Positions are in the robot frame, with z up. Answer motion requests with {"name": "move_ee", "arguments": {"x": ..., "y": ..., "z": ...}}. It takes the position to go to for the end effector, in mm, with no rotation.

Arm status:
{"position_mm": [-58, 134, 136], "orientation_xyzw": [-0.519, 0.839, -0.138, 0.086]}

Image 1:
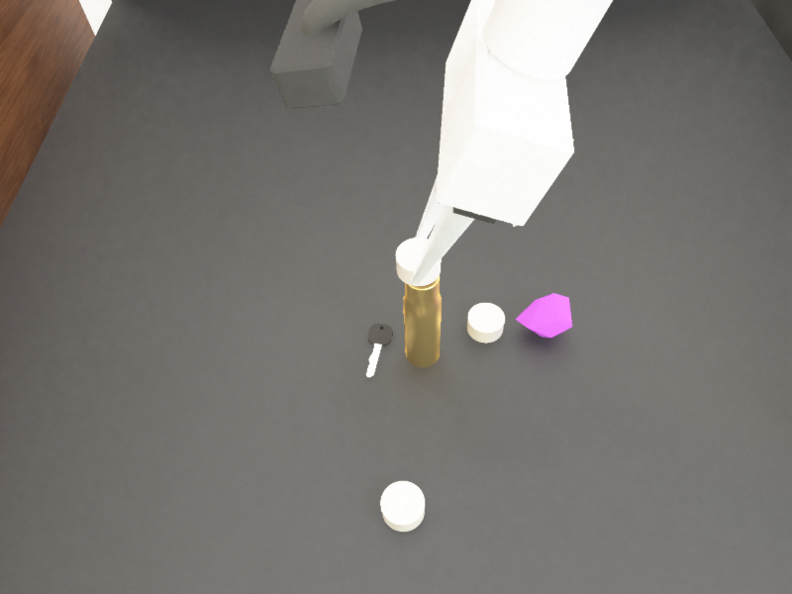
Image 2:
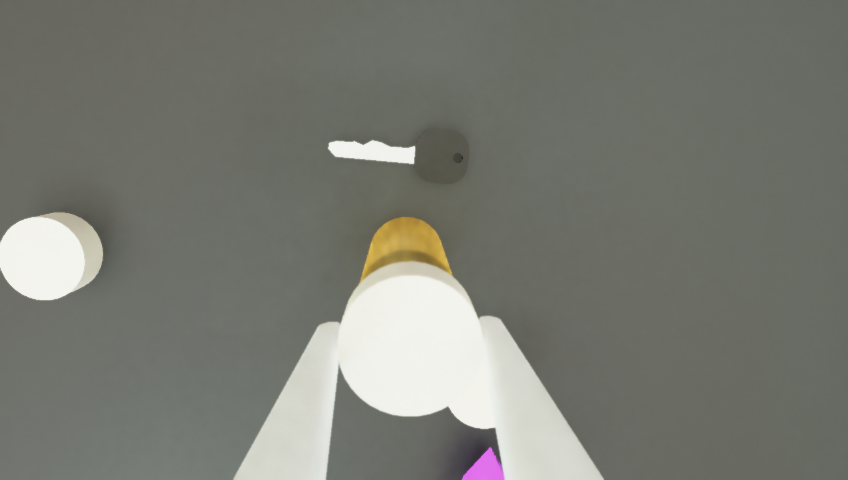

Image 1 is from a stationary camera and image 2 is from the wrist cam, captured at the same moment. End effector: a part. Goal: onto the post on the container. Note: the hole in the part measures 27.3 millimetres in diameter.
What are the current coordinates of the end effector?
[-58, 134, 136]
